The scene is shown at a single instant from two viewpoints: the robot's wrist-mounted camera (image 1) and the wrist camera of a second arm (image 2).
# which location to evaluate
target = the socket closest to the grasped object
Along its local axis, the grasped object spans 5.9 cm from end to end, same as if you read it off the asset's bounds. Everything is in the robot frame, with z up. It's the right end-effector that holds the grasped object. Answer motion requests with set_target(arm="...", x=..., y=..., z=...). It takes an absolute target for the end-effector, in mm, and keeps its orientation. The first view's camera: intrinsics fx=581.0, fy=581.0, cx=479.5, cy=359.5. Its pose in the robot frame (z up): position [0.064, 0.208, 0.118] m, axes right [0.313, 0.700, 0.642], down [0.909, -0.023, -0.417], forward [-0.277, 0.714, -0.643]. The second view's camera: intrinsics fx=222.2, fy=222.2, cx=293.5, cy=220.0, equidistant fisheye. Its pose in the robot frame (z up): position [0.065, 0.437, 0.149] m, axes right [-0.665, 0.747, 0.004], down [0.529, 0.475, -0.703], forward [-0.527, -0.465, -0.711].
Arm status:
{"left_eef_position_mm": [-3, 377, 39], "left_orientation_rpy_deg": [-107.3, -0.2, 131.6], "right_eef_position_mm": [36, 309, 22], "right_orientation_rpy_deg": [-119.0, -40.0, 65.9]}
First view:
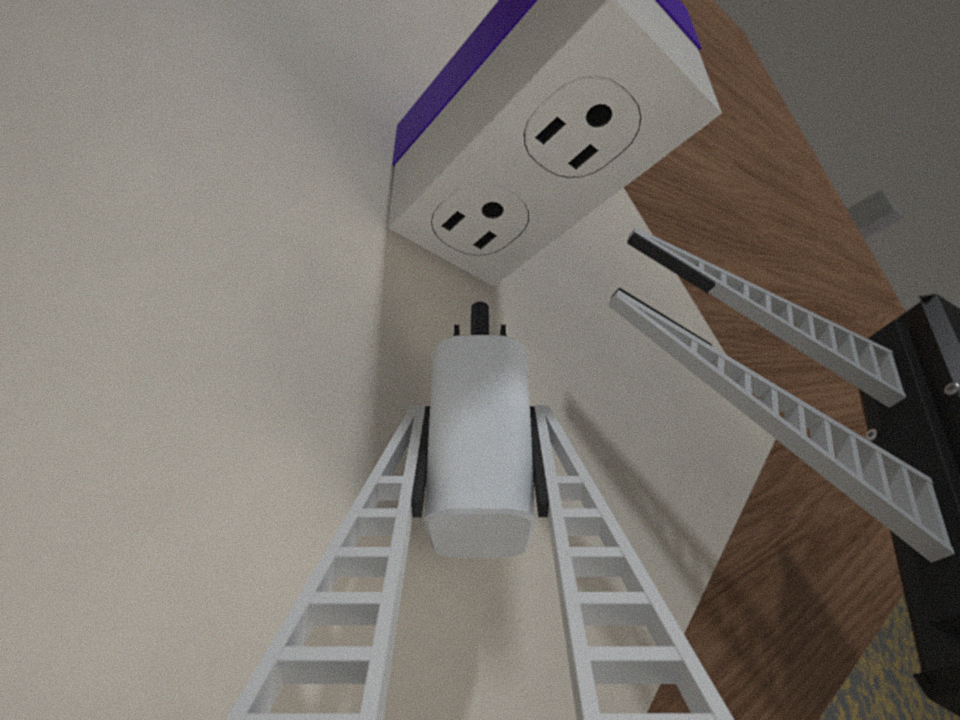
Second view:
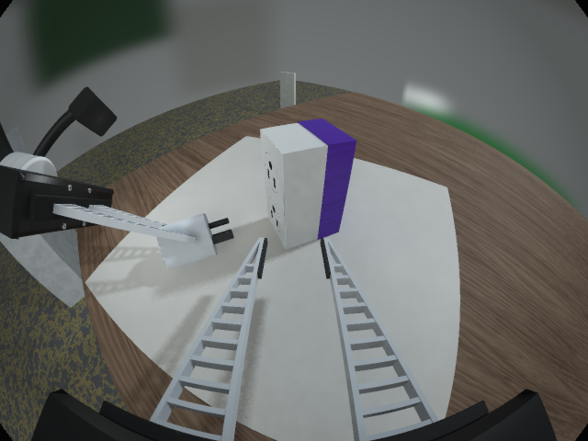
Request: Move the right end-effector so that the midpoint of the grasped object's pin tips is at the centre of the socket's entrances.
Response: set_target(arm="right", x=2, y=324, z=22)
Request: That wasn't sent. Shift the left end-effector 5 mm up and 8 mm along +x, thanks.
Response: set_target(arm="left", x=5, y=377, z=44)
